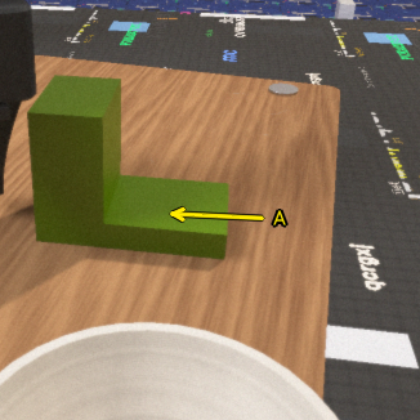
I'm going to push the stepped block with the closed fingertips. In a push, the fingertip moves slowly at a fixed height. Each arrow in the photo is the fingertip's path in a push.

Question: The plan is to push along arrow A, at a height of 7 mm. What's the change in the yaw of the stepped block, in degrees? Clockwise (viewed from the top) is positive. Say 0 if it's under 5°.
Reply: 0

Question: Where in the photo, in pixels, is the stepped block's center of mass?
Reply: (102, 173)

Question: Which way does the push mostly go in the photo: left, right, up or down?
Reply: left

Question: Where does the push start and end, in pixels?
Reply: From (262, 218) to (172, 213)
